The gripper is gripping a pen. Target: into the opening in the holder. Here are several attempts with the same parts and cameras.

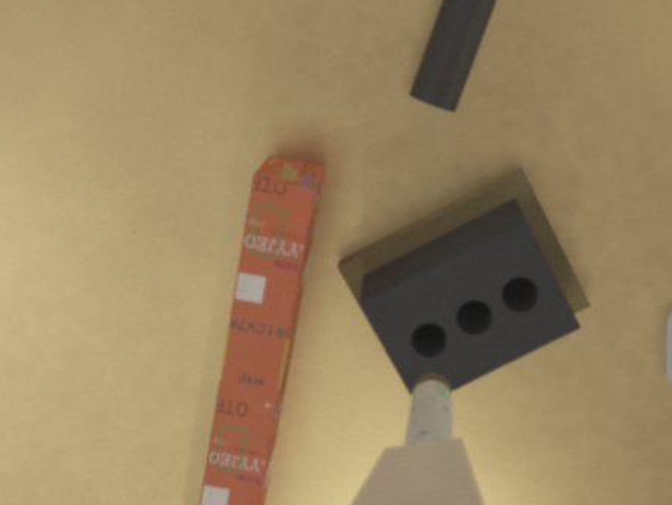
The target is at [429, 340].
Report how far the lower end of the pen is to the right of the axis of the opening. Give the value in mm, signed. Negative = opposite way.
0.0
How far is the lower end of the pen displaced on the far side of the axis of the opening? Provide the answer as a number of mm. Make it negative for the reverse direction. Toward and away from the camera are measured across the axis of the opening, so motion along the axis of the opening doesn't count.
-0.2
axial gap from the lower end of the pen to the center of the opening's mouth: 37.4 mm

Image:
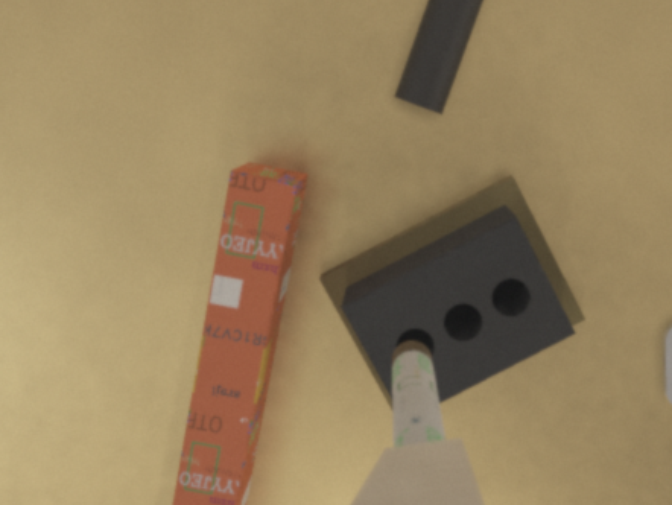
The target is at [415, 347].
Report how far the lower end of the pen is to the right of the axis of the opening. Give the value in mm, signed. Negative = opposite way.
-1.2
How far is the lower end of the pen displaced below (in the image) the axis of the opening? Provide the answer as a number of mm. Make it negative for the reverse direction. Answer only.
-2.4
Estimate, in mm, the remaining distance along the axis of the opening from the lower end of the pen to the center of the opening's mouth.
Can't tell exactly when looking along the axis: roughly 1 to 29 mm. A look from the side would help.

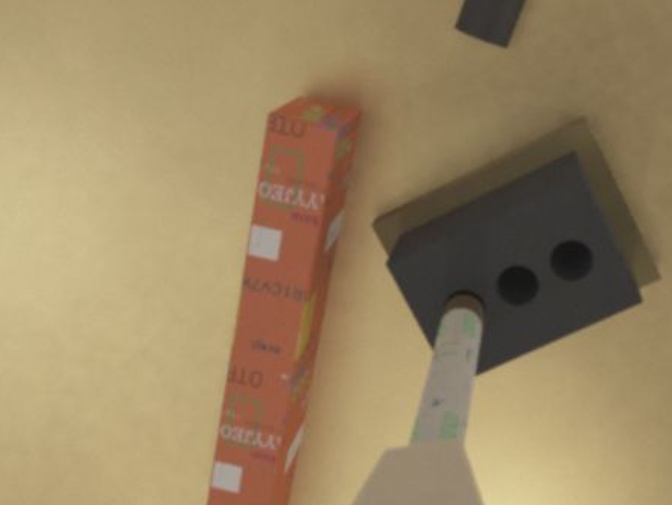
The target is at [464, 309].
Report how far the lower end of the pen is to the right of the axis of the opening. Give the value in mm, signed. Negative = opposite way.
0.0
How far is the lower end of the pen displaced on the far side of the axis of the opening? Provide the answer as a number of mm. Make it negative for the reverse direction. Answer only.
-0.3
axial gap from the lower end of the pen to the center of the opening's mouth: 2.7 mm

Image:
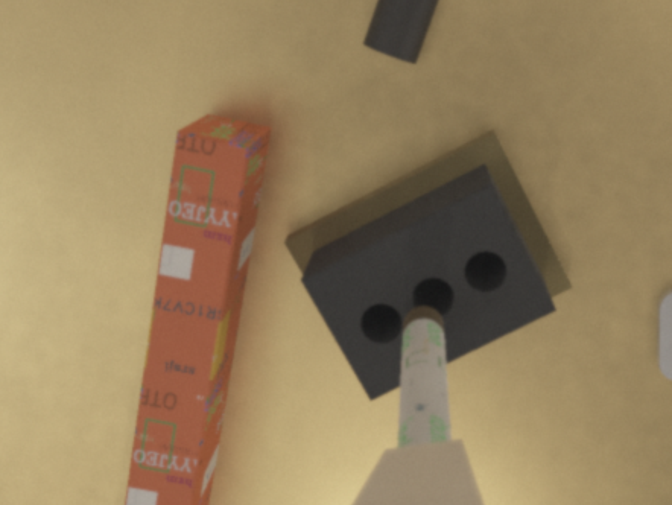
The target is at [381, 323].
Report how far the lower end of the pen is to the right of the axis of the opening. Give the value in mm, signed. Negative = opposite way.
+10.2
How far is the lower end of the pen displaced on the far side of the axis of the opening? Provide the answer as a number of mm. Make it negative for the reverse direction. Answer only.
-1.8
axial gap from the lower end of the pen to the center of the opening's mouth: 2.7 mm

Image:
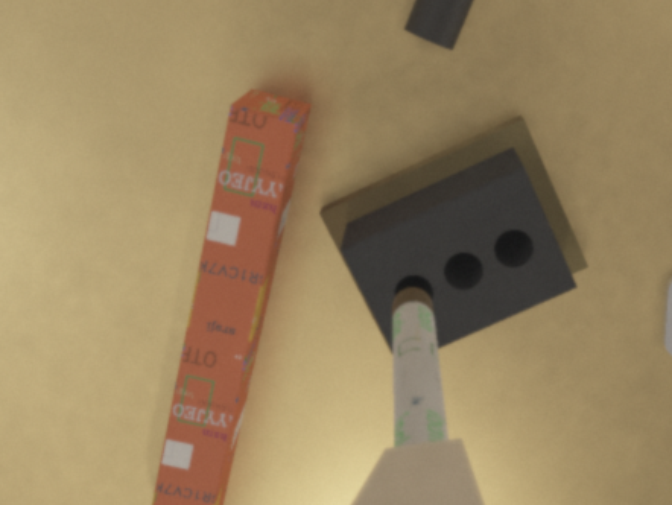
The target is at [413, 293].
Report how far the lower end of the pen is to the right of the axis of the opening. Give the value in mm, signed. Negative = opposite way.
-0.4
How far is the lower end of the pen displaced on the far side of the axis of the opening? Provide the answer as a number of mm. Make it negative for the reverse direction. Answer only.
-3.8
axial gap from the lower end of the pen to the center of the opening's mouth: 20.3 mm
